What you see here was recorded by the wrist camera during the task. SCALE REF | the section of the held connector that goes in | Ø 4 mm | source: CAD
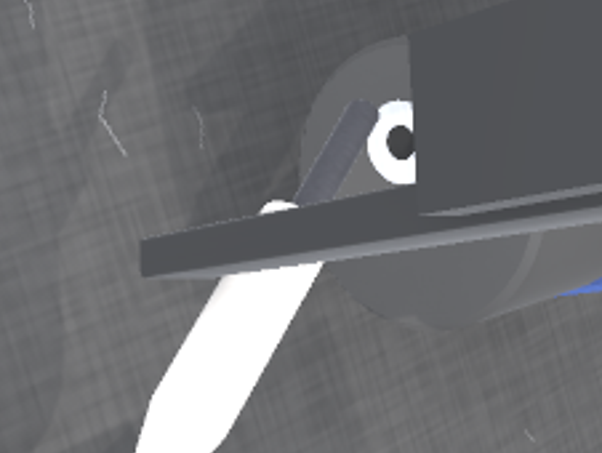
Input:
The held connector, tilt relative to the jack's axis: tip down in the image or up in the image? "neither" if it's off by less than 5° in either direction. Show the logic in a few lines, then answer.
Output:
Tip at (366, 107)
30 mm back along its center line: (249, 310)
If it were straight, that would be at (180, 142)
The difference has a component of 180.2 px down in the image
At about 9.16 px/mm, that's 180.2 / 9.16 = 19.7 mm
Its back end leans asin(19.7 / 30) = 41° that way, so its tip points up in the image
Answer: up
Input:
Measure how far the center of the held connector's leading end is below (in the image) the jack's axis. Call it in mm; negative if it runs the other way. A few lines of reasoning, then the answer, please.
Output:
Tip at (366, 107), jack at (400, 142)
Gap along the axis ≈ 4.7 mm
Pushed straight in, it lands at (392, 102)
Its miss has a component of 41.5 px up in the image
Scale that way ≈ 8.35 px/mm
Offset = 41.5 / 8.35 = 5.0 mm
Answer: -5.0
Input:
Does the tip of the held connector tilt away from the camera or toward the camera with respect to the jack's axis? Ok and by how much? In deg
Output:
5° toward
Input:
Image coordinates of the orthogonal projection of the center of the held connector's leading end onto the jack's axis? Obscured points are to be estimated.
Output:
(374, 148)
